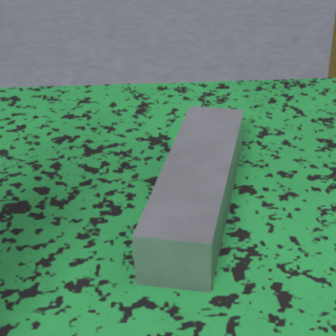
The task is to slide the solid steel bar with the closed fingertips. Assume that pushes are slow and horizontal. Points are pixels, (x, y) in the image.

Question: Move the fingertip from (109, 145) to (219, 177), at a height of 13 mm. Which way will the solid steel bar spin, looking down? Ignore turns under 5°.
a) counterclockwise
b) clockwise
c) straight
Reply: b
